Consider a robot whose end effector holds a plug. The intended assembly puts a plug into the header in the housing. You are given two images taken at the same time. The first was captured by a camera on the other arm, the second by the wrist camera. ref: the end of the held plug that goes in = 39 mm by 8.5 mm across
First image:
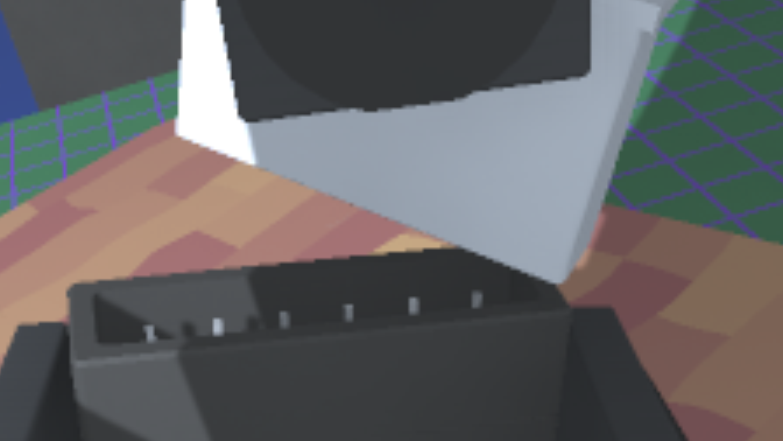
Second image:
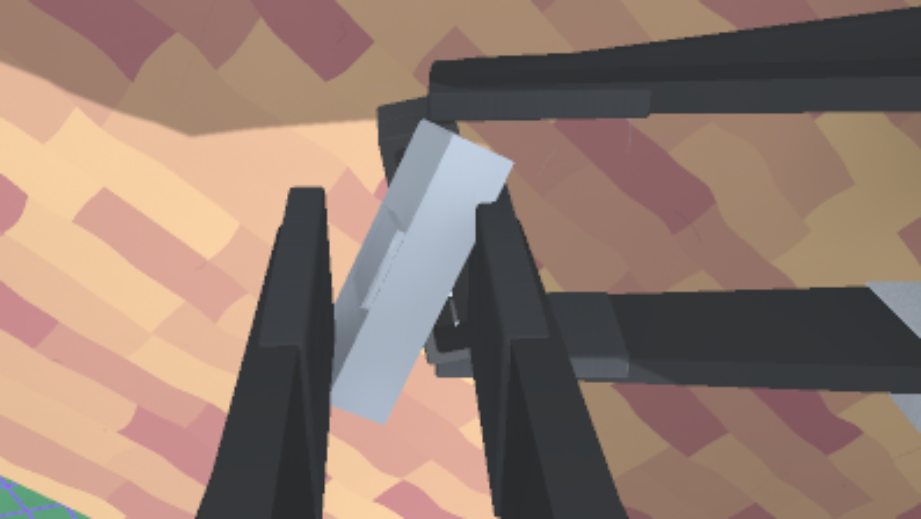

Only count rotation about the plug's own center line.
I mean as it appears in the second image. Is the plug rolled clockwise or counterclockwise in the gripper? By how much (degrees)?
Clockwise, 27°
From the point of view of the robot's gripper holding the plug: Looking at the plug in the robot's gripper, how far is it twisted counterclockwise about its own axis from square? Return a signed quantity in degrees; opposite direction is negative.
-27
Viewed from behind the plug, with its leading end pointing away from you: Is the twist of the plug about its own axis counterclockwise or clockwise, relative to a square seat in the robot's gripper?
Clockwise
